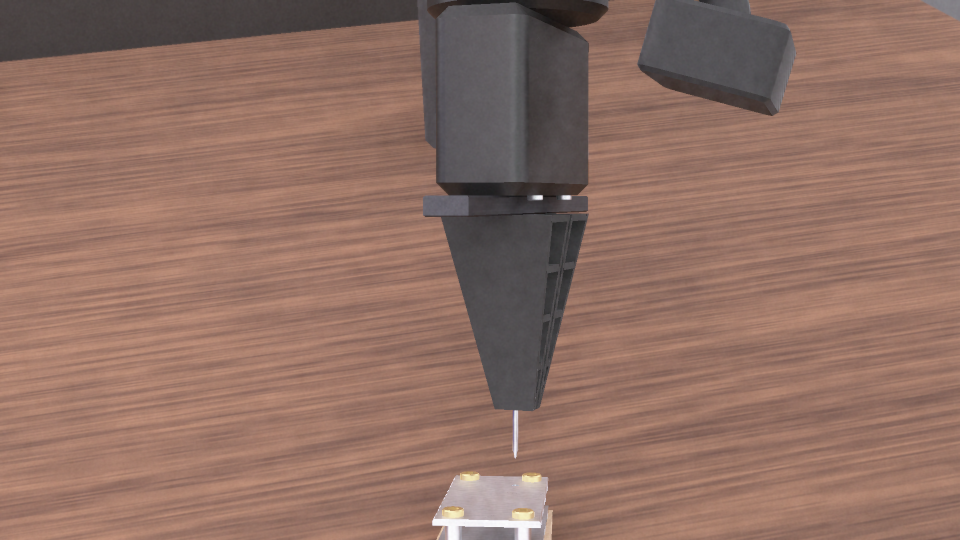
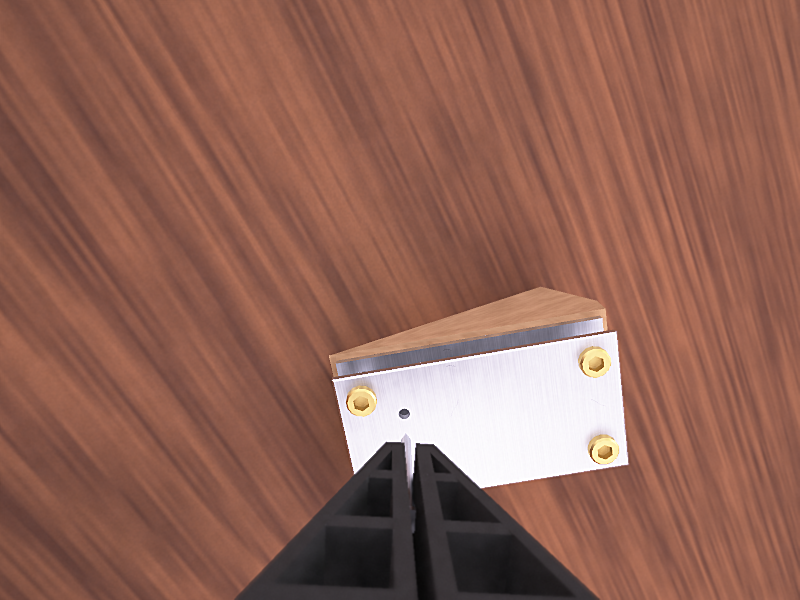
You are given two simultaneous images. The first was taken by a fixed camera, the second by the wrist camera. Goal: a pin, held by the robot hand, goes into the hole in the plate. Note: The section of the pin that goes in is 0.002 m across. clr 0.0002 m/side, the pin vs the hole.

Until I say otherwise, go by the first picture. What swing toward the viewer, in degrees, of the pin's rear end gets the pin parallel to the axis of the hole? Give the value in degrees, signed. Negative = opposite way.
0

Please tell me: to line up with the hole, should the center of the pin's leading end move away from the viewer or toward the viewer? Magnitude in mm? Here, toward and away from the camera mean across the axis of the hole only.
0.2 mm away

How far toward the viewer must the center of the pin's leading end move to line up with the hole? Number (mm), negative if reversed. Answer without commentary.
-0.2

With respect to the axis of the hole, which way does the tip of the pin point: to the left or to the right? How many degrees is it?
0°
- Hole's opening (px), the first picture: [515, 485]
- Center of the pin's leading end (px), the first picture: [515, 458]
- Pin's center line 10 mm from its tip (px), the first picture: [515, 428]
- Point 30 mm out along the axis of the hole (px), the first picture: [515, 395]
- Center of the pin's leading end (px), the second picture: [405, 433]
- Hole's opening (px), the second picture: [404, 413]
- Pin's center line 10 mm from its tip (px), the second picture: [406, 459]
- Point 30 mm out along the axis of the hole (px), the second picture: [406, 492]
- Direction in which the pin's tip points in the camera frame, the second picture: [-0.01, -0.28, 0.96]
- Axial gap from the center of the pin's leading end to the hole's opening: 9.1 mm
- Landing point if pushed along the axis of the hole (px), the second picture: [405, 413]
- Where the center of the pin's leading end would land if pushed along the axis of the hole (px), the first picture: [515, 485]
